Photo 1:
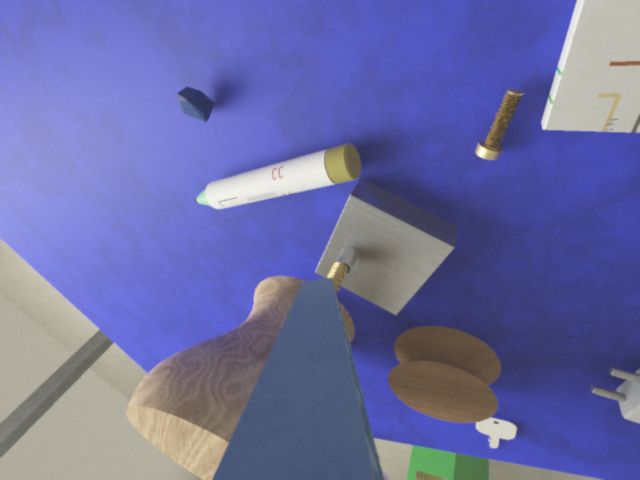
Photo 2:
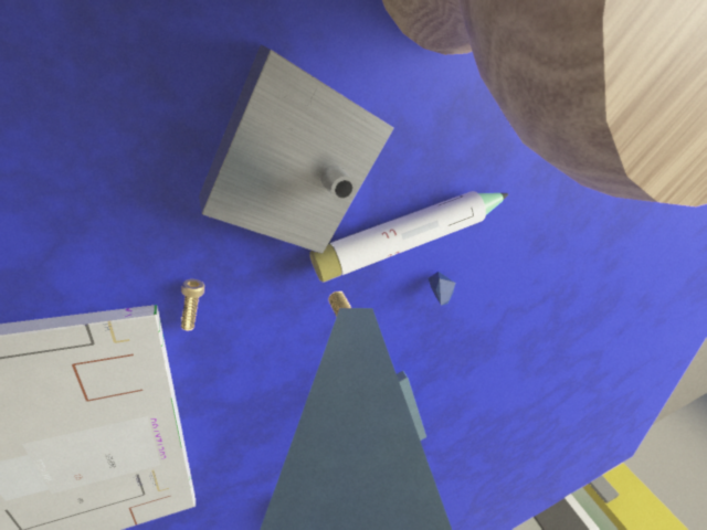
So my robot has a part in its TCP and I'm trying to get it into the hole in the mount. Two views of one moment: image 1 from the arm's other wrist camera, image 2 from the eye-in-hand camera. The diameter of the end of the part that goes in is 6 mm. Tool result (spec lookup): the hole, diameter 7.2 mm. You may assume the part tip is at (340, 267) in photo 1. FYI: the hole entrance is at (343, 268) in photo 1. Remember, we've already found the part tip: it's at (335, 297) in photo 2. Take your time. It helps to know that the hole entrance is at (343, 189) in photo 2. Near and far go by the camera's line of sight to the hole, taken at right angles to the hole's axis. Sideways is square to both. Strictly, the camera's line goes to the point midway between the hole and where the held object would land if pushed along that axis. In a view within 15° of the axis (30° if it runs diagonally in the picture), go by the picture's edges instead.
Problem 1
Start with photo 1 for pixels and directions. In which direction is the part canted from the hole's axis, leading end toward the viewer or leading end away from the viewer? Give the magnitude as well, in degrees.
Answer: Away, 1°
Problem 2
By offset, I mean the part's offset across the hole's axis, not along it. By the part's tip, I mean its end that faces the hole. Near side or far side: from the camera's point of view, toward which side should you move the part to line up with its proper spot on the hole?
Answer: Far side
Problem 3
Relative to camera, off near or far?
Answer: Near
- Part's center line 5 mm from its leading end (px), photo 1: (336, 276)
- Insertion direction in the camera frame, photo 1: [0.37, -0.61, 0.70]
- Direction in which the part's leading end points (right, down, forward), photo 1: [0.35, -0.61, 0.71]
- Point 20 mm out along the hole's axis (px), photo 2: (364, 212)
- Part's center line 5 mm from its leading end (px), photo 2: (340, 306)
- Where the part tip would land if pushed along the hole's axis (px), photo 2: (312, 255)
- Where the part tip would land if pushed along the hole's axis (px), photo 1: (361, 225)
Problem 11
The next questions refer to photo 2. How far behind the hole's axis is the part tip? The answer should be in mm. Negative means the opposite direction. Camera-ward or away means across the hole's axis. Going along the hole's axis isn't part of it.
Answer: +17
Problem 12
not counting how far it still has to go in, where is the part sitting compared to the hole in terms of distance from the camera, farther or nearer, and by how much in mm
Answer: farther, 17 mm
